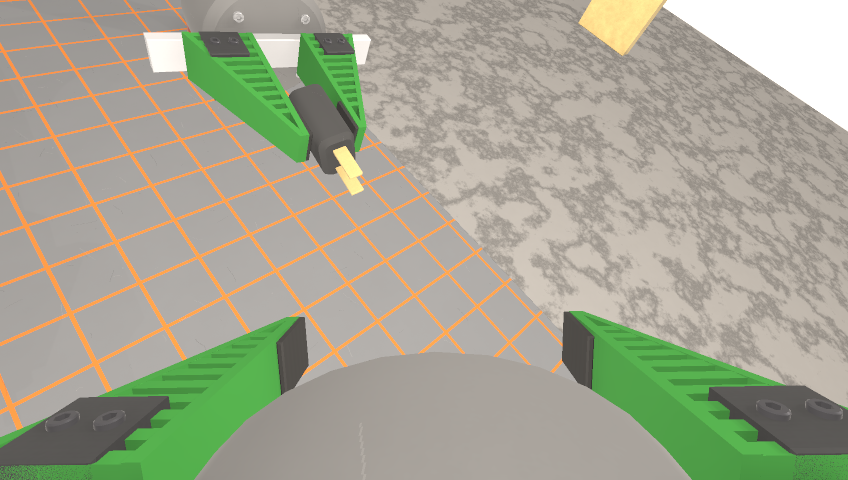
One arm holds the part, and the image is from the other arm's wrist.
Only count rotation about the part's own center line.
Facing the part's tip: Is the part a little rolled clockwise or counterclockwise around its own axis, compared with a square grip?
Counterclockwise
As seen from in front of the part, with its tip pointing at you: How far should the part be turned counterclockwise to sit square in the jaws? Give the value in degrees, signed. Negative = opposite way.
-16.2
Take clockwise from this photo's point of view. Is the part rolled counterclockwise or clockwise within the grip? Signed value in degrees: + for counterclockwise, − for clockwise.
16.2
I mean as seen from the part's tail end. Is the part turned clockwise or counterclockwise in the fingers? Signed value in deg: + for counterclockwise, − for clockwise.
-16.2
